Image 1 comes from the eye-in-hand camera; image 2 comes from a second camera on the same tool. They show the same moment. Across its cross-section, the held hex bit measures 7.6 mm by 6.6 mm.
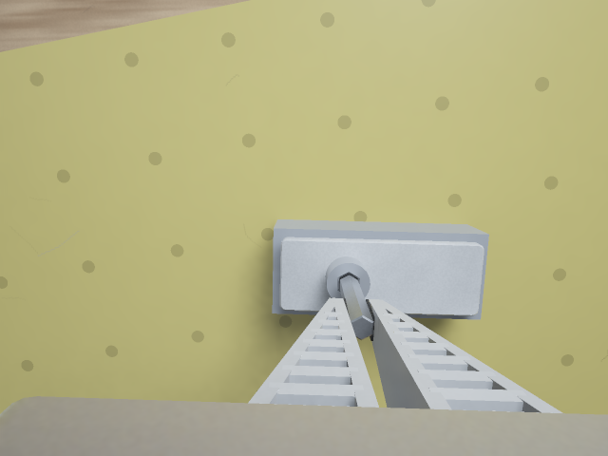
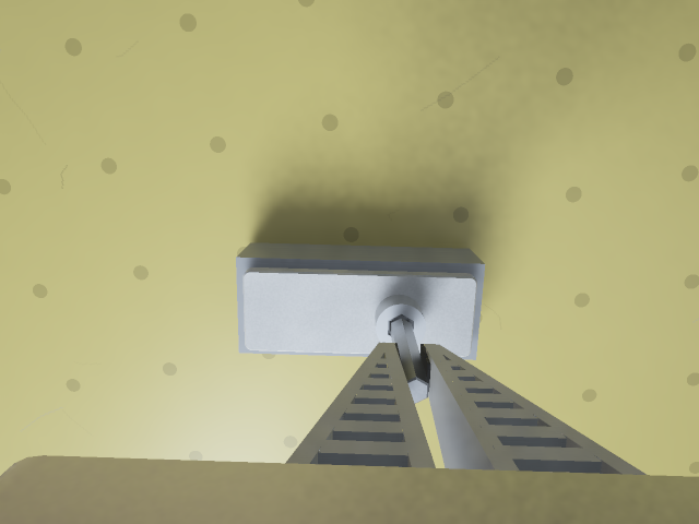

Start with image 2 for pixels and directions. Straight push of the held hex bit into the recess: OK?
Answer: Yes. It's lined up and straight, so push it straight in.

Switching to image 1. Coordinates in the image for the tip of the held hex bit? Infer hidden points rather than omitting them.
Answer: (348, 284)

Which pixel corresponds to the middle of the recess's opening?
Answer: (348, 284)

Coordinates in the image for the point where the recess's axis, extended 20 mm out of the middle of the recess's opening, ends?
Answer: (353, 302)

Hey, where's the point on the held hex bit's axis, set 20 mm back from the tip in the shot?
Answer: (354, 302)

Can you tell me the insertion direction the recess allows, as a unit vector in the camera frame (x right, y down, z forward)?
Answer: [0.02, -0.16, 0.99]

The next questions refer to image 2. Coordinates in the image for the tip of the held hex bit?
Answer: (400, 328)

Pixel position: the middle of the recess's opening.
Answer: (400, 327)

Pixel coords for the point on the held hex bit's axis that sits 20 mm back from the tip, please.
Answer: (406, 354)

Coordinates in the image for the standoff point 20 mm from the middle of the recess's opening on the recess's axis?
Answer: (407, 354)

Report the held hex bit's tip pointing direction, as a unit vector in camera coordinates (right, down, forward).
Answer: [0.02, -0.24, 0.97]

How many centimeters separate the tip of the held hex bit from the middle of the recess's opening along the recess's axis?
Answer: 0.0 cm

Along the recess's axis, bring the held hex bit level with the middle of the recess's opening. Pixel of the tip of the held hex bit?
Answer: (400, 327)

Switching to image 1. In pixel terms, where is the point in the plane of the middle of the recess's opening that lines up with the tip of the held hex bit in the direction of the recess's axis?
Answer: (348, 284)
